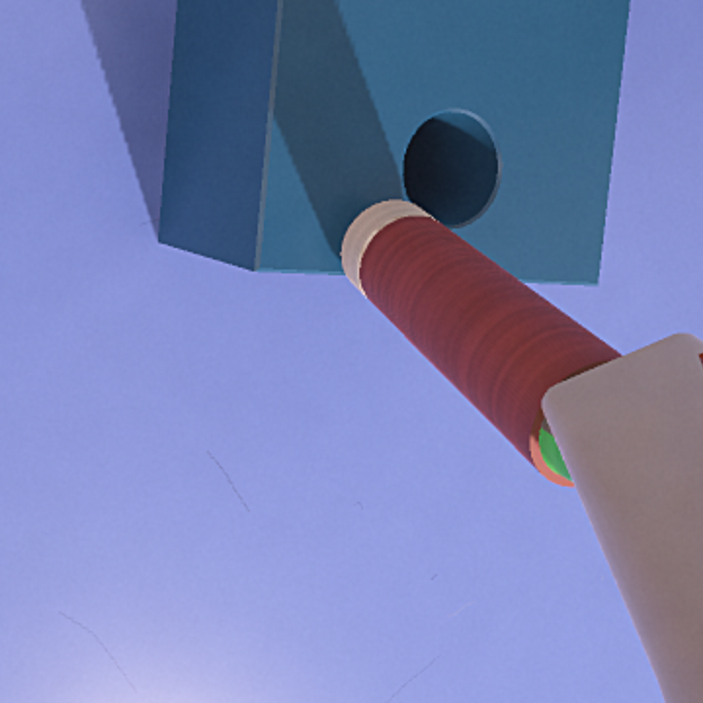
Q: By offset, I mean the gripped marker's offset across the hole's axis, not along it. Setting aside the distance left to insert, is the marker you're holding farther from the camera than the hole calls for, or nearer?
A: Nearer

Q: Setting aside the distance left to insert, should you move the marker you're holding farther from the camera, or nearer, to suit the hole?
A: Farther

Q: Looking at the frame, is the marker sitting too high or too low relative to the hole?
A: Too low

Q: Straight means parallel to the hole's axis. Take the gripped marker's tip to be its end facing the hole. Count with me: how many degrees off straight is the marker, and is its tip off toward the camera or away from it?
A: 5 degrees, away from the camera.

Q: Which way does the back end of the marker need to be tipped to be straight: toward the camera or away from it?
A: The back end needs to be tipped away from the camera.

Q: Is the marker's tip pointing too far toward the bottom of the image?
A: No
